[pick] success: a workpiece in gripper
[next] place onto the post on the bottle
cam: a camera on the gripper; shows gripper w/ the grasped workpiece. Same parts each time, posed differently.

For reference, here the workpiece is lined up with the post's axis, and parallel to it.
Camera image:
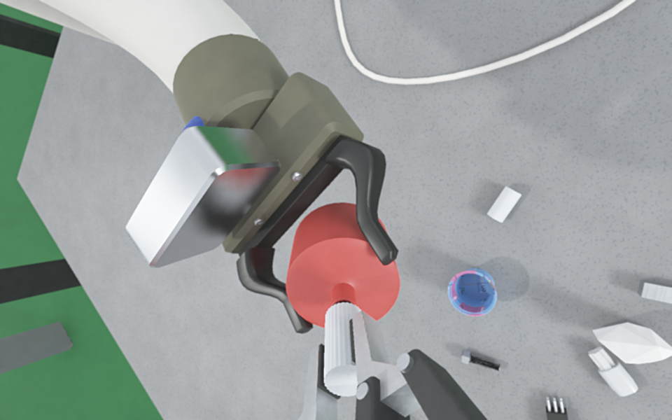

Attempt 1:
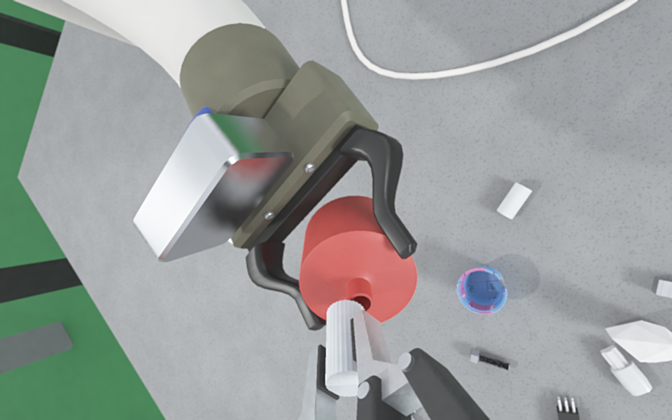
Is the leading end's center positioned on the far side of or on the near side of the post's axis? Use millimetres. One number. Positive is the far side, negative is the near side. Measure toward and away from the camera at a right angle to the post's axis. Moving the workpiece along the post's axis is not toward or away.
2.8

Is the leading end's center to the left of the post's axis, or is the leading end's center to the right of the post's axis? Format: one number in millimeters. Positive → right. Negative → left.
-6.1
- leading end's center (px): [345, 313]
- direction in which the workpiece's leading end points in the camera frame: [0.00, -0.55, 0.83]
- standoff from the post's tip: 1.6 mm

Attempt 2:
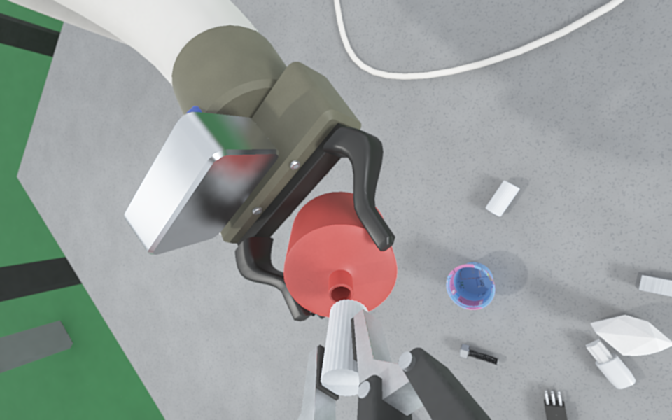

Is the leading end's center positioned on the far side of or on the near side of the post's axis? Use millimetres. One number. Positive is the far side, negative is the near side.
2.6

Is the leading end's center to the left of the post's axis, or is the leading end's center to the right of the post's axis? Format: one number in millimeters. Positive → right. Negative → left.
3.0
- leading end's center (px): [349, 313]
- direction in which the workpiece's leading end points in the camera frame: [0.10, -0.53, 0.84]
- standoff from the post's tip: 8.7 mm

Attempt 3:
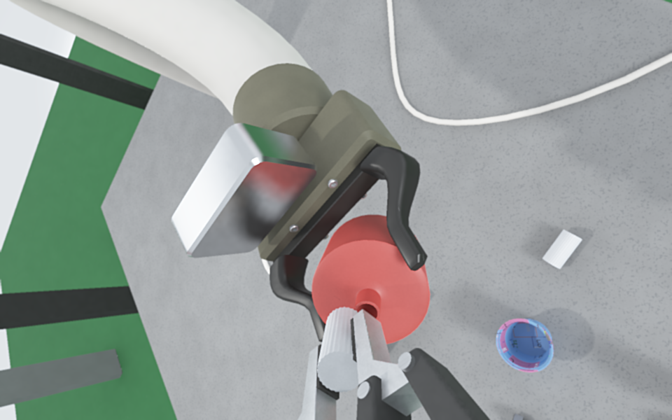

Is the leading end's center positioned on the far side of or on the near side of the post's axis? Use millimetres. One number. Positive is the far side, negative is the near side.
6.6

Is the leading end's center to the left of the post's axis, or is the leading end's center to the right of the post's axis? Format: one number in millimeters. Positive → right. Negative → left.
-7.9
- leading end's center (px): [345, 324]
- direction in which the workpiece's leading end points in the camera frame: [0.09, -0.21, 0.97]
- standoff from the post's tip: 1.0 mm

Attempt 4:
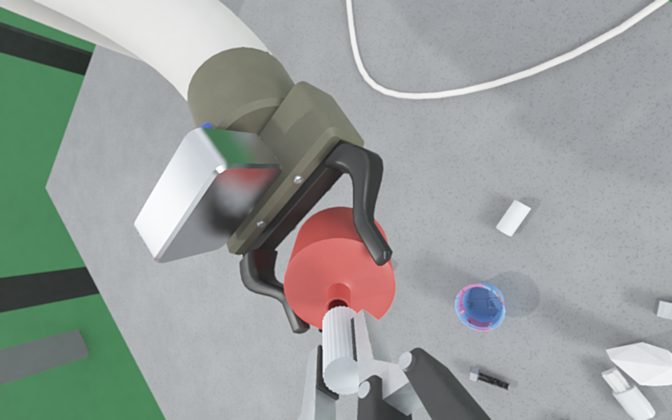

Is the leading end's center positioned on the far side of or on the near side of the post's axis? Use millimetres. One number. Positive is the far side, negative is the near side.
1.6

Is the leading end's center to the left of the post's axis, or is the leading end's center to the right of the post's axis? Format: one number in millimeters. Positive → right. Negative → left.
1.6
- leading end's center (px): [341, 322]
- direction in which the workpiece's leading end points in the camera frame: [-0.03, -0.28, 0.96]
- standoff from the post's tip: 7.5 mm

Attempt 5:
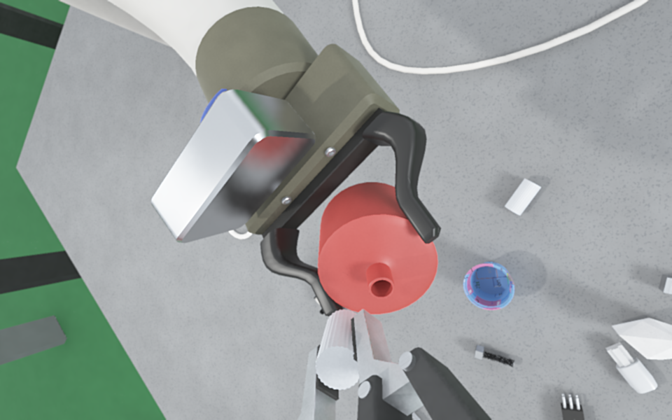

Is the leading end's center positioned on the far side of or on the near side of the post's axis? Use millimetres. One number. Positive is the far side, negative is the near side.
14.8

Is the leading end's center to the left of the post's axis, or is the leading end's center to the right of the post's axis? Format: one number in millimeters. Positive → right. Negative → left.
-16.5
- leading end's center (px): [345, 327]
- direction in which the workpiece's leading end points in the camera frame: [0.11, -0.13, 0.99]
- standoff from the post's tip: 3.6 mm

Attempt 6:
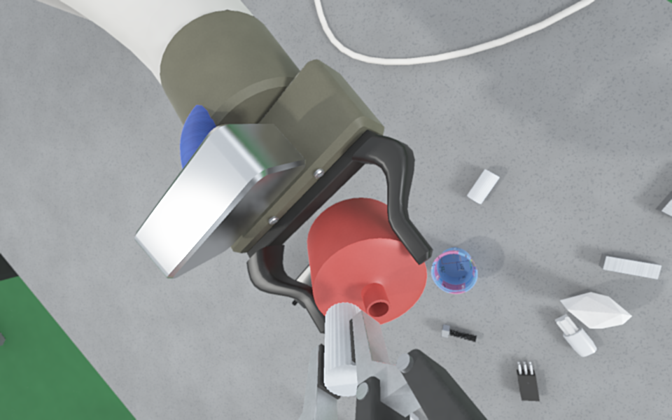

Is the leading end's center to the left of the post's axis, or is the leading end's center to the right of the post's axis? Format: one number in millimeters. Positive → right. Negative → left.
-14.5
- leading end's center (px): [344, 317]
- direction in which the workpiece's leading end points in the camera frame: [0.00, -0.44, 0.90]
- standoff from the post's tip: 1.6 mm

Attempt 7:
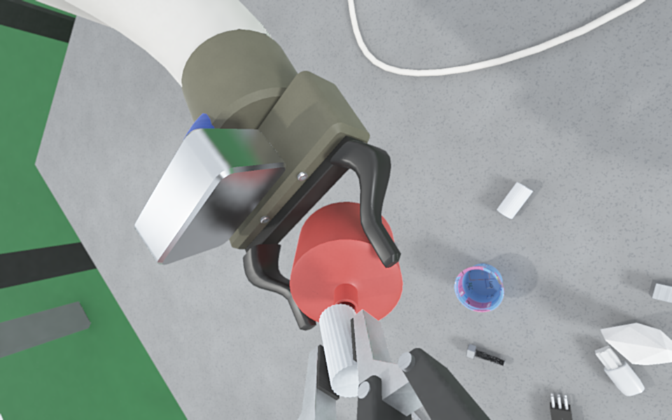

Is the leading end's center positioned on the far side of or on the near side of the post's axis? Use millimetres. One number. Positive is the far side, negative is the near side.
-1.2

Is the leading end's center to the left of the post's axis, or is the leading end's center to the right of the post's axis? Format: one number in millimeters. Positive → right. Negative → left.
-3.3
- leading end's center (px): [337, 319]
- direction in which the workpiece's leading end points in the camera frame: [-0.16, -0.42, 0.89]
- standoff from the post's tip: 7.0 mm
